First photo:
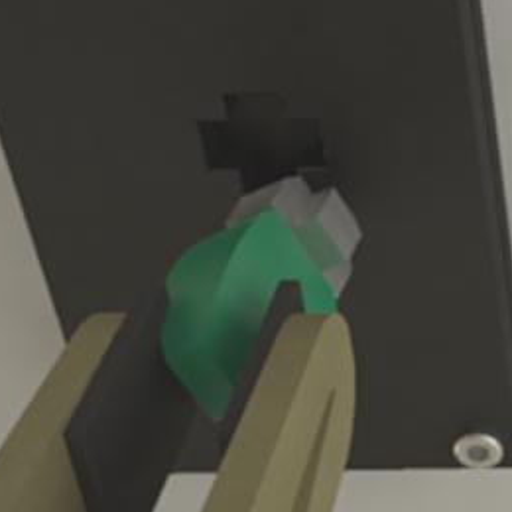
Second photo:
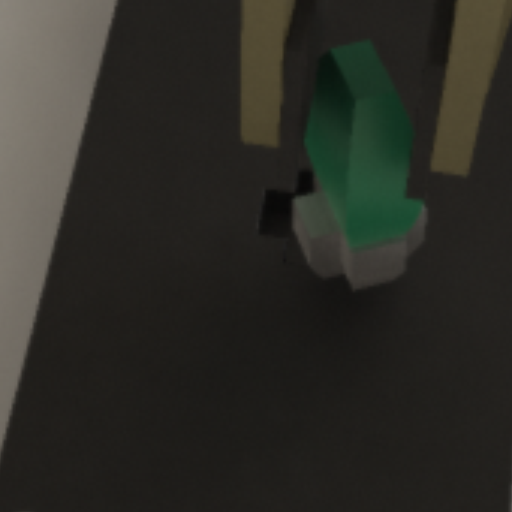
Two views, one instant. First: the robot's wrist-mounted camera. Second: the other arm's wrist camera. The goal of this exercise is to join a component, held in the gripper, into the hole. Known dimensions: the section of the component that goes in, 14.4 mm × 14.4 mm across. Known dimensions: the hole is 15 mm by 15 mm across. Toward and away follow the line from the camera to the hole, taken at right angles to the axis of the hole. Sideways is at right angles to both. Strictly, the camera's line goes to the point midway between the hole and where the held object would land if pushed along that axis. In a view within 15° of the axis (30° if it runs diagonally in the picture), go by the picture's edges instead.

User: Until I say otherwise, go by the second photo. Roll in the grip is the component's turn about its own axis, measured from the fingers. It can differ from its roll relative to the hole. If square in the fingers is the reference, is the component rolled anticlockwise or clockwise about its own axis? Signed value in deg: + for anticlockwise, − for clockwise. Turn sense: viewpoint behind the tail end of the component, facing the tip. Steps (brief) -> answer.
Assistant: Across its tip, its midline runs from (316, 263) to (399, 243)
Square in the fingers, that would run from (314, 248) to (402, 258)
So it's rolled about 27° anticlockwise
So: +27
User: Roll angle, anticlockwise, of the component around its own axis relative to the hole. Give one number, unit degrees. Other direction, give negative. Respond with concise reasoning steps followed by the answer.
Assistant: Across its tip, its midline runs from (316, 263) to (399, 243)
Matched to the hole, that would run from (314, 249) to (402, 257)
So it's rolled about 25° anticlockwise
So: +25
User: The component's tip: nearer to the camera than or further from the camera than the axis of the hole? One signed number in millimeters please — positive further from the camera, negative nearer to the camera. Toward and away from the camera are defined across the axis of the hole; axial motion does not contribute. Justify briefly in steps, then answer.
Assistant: The second photo: tip at (358, 253), hole at (319, 217)
The first photo: tip at (307, 217), hole at (261, 145)
Let g be the gap along the axis, d the offset away from the second photo's camera, and s the offset to the right in the second photo
s ≈ 5.2 mm
In the second photo it looks -3.9 mm out along the axis: 0.6 g + 0.8 d - 0.01 s = -3.9
In the first photo it looks 5.8 mm out along the axis: 0.63 g - 0.65 d - 0.42 s = 5.8
Solving: g = 4.3 mm, d = -8.1 mm
So: -8.1
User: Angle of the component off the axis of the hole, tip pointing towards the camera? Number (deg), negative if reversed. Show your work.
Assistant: If it were straight, the component would be seen about 36° from end-on
It's seen about 41° from end-on
Its tail end leans 41 - 36 = 5° further from the camera, so its tip points nearer to the camera
So: +5
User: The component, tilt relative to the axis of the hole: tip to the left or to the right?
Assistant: right
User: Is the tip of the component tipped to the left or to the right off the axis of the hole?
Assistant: right
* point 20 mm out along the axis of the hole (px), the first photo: (210, 250)
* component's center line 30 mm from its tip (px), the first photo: (210, 377)
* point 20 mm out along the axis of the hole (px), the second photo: (329, 117)
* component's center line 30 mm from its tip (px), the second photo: (362, 76)
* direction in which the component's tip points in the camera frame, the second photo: [0.04, 0.65, 0.76]
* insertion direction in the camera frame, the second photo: [-0.01, 0.58, 0.82]
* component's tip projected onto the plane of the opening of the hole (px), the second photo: (355, 273)
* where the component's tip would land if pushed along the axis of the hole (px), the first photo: (316, 196)
